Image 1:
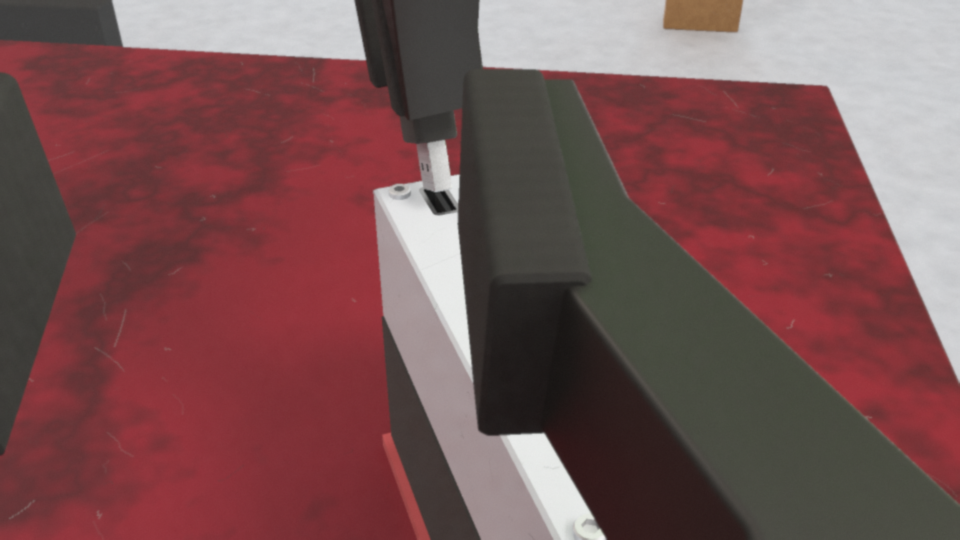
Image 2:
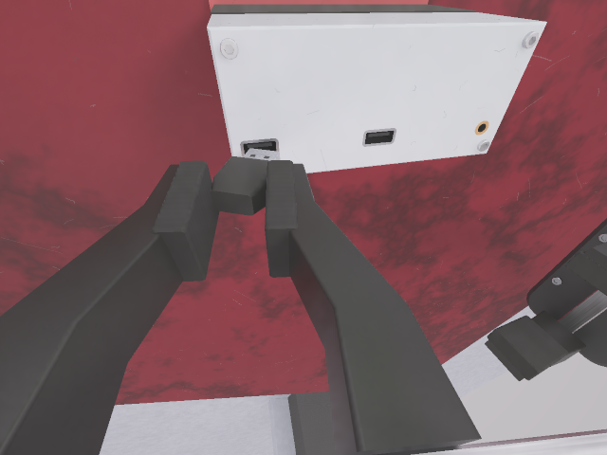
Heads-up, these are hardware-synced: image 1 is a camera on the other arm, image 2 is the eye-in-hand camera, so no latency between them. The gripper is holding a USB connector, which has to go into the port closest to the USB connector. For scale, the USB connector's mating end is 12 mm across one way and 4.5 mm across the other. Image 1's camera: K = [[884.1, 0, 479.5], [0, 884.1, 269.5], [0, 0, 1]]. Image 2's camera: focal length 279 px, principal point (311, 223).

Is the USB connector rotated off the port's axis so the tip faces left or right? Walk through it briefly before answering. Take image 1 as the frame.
Tip at (437, 188)
10 mm back along its center line: (431, 148)
If it were straight, that would be at (436, 152)
The difference has a component of 5.0 px left
At about 4.15 px/mm, that's 5.0 / 4.15 = 1.2 mm
Its rear end leans asin(1.2 / 10) = 7° that way, so its tip points right
Final answer: right

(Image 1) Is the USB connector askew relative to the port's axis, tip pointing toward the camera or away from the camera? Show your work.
If it were straight, the USB connector would be seen about 60° from end-on
It's seen about 83° from end-on
Its rear end leans 83 - 60 = 23° away from the camera, so its tip points toward the camera
Final answer: toward

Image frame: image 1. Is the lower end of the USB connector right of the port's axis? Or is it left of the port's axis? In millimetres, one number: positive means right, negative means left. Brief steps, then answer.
Tip at (437, 188), port at (439, 199)
Gap along the axis ≈ 4.1 mm
Pushed straight in, it lands at (438, 203)
Its miss has a component of 1.8 px left
Scale that way ≈ 4.02 px/mm
Offset = 1.8 / 4.02 = 0.4 mm
Final answer: -0.4

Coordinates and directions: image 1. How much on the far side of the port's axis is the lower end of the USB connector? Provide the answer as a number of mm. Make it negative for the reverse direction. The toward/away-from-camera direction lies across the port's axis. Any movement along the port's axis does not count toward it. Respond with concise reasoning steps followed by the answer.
Image 1: tip at (437, 188), port at (439, 199)
Image 2: tip at (265, 154), port at (260, 148)
Let g be the gap along the axis, d the offset away from image 1's camera, and s the offset to the right in image 1
s ≈ -0.5 mm
In image 1 it looks 2.7 mm out along the axis: 0.86 g + 0.51 d = 2.7
In image 2 it looks 1.4 mm across the axis (right is positive): -0.93 d + 0.36 s = 1.4
Solving: g = 4.1 mm, d = -1.7 mm
Final answer: -1.7
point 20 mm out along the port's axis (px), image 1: (437, 126)
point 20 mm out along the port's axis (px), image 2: (265, 174)
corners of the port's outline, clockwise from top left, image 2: (242, 143), (275, 140), (276, 152), (244, 155)
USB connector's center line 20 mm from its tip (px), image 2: (246, 182)
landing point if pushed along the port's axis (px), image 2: (264, 150)

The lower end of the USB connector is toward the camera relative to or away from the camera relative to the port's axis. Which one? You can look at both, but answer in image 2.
away

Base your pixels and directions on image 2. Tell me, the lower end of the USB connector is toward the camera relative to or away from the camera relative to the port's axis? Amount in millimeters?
away, 1.0 mm
